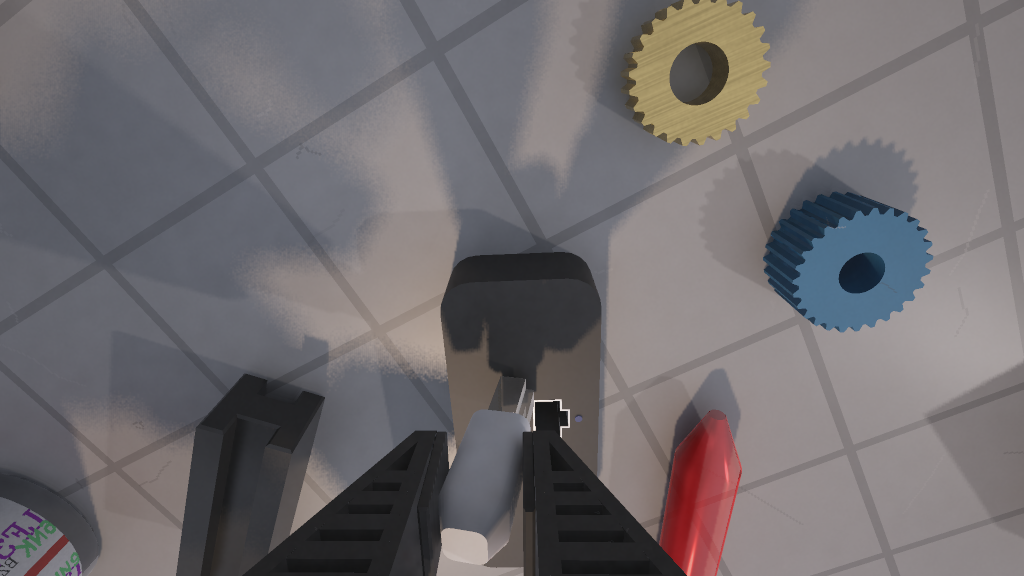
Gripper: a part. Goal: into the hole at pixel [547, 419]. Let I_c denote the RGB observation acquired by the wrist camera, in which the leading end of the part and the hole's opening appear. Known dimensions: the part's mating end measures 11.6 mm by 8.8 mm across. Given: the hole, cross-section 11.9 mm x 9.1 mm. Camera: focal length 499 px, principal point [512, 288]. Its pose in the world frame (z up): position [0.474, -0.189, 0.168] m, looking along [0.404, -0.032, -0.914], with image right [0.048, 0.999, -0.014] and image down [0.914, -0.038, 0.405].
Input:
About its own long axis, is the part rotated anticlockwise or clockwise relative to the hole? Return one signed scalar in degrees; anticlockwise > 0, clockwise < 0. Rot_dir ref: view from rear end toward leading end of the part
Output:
-2
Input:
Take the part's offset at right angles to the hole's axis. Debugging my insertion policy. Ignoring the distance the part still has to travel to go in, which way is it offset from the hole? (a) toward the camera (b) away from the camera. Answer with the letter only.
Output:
a
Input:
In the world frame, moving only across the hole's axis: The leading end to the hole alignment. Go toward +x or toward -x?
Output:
+x
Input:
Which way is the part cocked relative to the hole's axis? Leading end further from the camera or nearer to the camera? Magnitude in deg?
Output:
nearer, 1 degree
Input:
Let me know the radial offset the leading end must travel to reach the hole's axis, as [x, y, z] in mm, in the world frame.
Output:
[9.6, 8.8, 0.0]
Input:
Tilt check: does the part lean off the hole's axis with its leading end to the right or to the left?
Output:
right
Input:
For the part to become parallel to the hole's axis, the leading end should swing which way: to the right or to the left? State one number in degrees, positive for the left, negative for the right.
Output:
11
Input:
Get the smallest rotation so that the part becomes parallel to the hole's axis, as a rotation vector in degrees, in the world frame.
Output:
[-11, -1, 0]
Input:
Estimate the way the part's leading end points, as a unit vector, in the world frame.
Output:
[-0.01, 0.19, -0.98]
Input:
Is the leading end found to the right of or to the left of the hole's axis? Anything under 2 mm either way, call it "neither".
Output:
left
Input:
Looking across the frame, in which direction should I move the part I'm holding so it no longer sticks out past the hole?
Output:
To the right.
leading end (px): [513, 394]
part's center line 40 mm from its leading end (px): [473, 520]
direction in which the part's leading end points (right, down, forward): [0.20, -0.41, 0.89]
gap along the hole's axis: 2 mm
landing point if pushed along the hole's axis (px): [513, 391]
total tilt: 11 degrees
